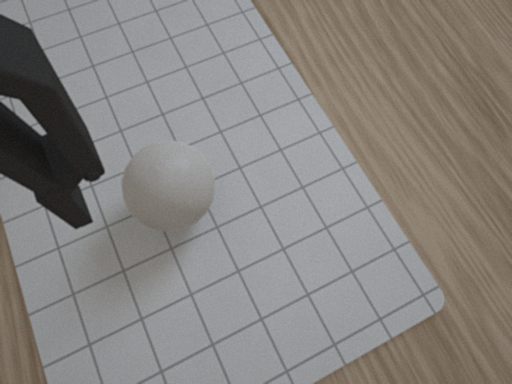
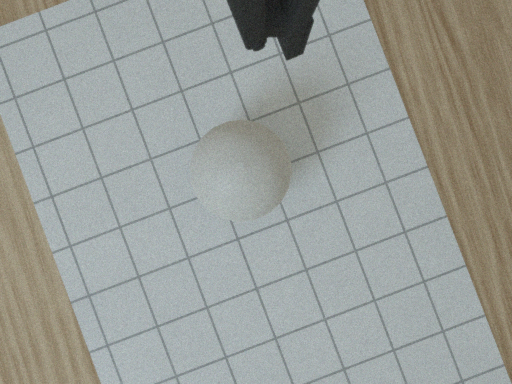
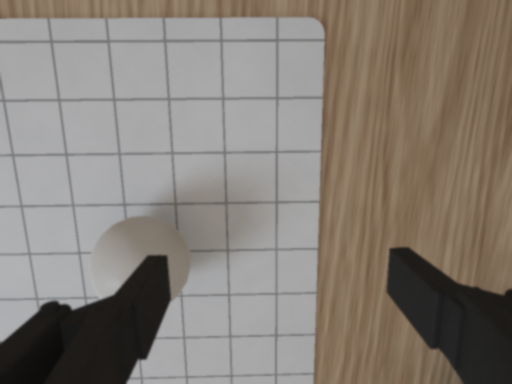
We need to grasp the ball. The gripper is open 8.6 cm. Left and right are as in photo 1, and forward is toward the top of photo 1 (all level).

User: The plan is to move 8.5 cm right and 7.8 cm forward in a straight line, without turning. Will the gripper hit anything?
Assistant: No.
